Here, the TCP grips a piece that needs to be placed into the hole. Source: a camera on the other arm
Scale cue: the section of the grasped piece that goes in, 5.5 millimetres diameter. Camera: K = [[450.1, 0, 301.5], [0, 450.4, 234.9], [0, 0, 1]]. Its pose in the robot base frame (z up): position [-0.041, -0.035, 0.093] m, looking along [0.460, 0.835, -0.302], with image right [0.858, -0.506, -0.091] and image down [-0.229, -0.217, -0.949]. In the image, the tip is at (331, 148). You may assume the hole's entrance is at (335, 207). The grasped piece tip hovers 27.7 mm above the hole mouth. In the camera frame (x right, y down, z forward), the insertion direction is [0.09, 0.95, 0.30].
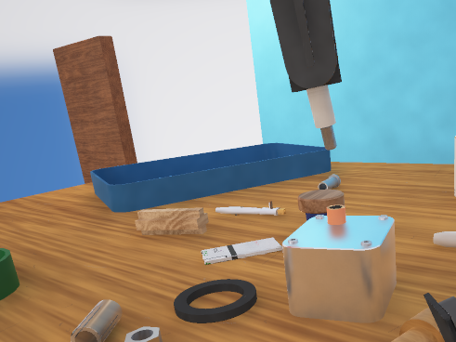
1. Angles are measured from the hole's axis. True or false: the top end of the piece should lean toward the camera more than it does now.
False

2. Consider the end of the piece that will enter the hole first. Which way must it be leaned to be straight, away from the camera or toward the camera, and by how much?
Toward the camera, 9.5°

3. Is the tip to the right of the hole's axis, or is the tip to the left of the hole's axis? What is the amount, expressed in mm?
0 mm

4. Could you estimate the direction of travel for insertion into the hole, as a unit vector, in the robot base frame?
[0.00, 0.00, -1.00]

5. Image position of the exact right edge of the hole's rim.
(342, 206)

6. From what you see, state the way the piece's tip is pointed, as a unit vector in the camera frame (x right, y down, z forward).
[0.25, 0.86, 0.44]

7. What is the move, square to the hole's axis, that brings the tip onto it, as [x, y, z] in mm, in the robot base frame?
[1.2, 1.6, 0.0]

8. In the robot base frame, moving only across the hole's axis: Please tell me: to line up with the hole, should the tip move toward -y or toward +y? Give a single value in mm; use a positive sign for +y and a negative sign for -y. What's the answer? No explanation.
2

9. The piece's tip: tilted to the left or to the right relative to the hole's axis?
right

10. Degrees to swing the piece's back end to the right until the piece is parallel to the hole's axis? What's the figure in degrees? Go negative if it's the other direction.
9.0

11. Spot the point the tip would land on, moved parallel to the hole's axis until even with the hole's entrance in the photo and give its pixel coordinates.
(335, 208)

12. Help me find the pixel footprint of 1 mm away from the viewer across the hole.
0.5

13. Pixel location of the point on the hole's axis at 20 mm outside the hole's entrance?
(332, 164)
